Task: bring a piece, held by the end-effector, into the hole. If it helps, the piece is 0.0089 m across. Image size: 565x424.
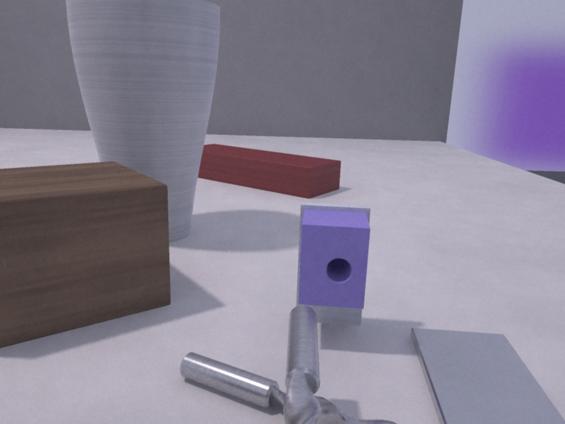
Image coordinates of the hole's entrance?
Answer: (338, 270)

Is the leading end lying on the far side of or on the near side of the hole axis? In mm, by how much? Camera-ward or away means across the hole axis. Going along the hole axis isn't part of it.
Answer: far side, 4 mm

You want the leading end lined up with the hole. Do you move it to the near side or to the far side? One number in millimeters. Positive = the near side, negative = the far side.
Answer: 4

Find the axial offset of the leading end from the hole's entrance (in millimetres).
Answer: 30 mm

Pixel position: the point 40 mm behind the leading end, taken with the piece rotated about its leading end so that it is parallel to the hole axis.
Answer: (294, 393)

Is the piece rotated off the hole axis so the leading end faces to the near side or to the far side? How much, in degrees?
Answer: near side, 1.3°

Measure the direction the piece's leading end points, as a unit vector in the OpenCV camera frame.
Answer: [0.04, -0.28, 0.96]

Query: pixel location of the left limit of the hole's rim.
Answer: (326, 270)

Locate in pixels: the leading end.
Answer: (302, 316)

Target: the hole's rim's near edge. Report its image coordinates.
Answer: (339, 258)

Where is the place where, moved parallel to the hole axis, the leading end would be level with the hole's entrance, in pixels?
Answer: (306, 279)

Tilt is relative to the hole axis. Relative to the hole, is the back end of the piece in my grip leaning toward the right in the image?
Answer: Yes

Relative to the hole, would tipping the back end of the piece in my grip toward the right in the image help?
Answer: No
